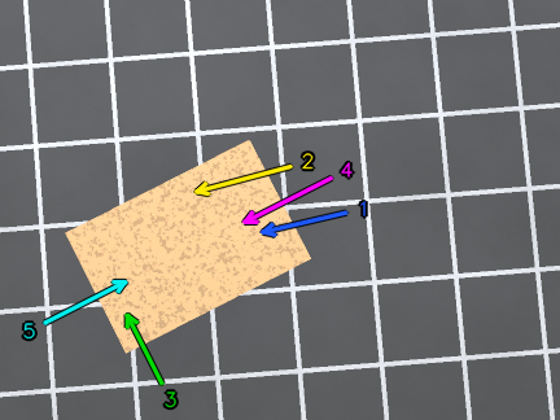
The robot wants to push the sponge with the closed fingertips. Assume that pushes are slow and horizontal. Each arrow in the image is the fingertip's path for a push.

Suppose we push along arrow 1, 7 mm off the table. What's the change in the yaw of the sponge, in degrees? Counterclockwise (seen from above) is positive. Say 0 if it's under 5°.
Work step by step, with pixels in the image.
The push goes from (345, 212) to (263, 232).
In the image, it goes mostly left.
The center of mass is at (187, 248).
The push's line passes through the center of mass.
Pushing left, through the center of mass, slides it with almost no turn.
Answer: 0
